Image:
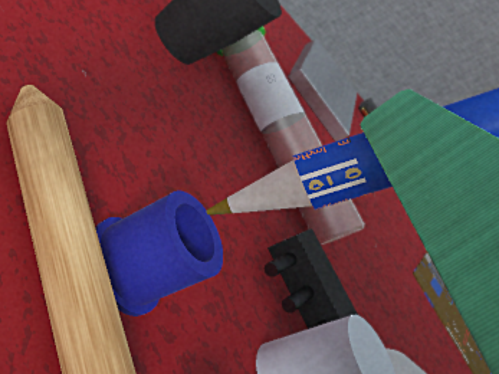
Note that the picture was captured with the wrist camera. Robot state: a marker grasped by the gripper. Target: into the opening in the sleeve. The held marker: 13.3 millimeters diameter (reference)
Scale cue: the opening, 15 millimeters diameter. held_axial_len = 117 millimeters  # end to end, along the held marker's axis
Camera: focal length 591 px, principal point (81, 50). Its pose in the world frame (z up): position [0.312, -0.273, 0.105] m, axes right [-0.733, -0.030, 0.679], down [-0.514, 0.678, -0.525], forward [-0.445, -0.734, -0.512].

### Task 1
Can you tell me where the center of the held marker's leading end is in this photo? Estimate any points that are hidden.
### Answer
(207, 212)

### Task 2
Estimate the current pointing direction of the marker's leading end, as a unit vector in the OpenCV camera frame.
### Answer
[-0.87, 0.38, 0.31]

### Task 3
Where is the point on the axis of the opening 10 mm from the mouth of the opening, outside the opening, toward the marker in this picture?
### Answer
(227, 216)

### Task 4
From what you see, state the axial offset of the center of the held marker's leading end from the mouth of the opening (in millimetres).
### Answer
3.9

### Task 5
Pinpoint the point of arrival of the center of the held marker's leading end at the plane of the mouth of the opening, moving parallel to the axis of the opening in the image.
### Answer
(195, 218)

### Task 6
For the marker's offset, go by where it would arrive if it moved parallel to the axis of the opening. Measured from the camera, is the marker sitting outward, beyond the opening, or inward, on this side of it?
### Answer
Outward

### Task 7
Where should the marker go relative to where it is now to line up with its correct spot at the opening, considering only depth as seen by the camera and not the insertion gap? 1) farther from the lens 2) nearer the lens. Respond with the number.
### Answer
2

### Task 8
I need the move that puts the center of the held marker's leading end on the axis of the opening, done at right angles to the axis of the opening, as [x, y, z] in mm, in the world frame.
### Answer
[0.8, 4.2, 0.0]

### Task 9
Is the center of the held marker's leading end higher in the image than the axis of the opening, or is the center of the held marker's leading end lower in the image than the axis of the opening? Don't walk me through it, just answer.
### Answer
Higher

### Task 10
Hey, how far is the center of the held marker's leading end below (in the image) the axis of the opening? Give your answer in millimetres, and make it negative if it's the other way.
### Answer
-2.9

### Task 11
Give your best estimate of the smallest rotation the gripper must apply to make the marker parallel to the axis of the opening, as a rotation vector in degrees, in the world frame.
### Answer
[-3, 18, 0]

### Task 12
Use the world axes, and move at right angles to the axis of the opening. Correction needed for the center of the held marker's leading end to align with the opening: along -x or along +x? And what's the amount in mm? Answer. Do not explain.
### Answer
0.8 mm +x

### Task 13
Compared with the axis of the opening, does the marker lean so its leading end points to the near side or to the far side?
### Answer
Near side

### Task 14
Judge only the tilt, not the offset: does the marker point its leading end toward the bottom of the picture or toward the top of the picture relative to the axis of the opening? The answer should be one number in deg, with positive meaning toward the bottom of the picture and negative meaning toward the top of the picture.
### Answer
-8

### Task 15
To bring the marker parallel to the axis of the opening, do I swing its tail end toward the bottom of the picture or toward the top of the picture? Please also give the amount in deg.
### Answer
8 degrees up

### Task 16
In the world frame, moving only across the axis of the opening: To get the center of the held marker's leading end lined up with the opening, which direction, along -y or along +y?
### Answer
+y
